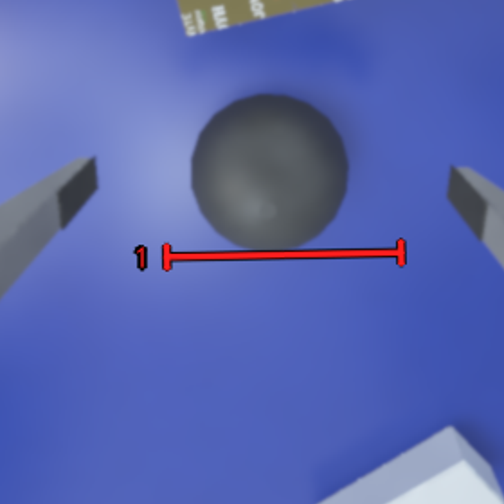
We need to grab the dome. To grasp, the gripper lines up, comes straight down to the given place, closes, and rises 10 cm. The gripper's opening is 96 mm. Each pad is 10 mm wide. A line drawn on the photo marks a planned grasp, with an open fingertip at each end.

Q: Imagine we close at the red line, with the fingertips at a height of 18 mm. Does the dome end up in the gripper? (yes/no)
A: no
